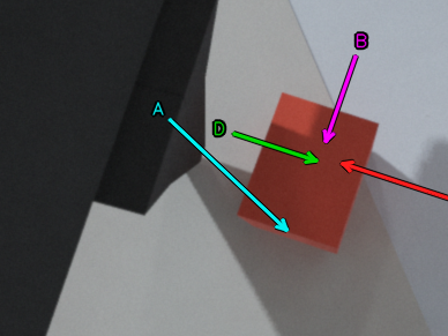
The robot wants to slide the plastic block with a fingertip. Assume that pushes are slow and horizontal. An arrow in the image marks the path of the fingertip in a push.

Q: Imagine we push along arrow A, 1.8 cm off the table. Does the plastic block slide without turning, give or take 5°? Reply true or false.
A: false
